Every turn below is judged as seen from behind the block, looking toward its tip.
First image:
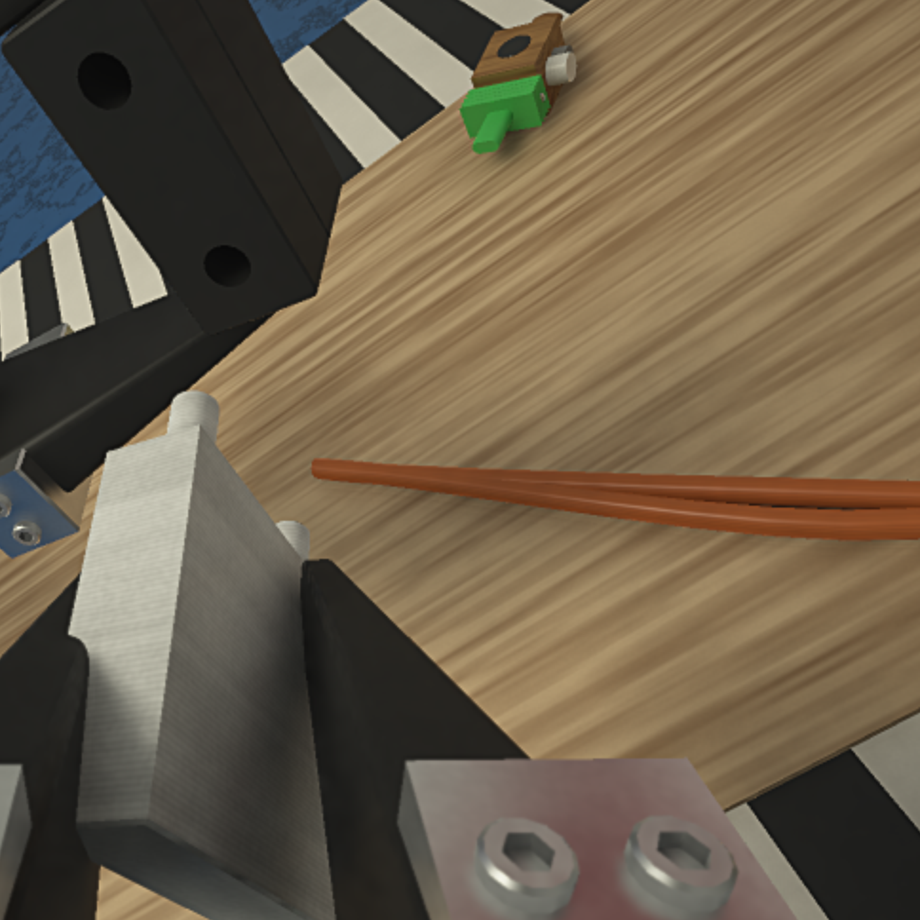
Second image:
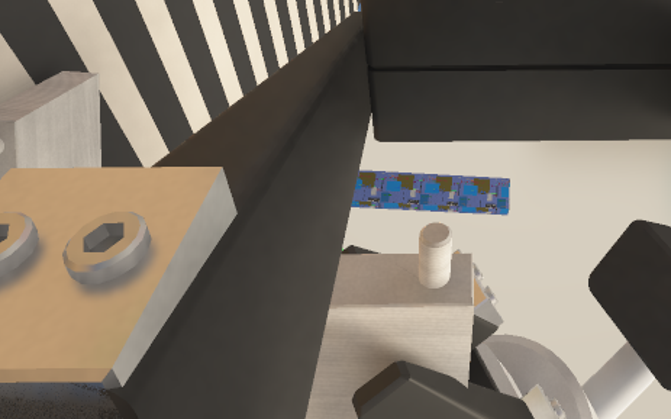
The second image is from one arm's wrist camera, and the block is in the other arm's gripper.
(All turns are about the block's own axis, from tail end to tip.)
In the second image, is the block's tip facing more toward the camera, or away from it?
Toward
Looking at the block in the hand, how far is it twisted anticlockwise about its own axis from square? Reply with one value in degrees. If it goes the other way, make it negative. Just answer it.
+27.6
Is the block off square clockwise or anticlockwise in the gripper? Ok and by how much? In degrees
27.6 deg anticlockwise
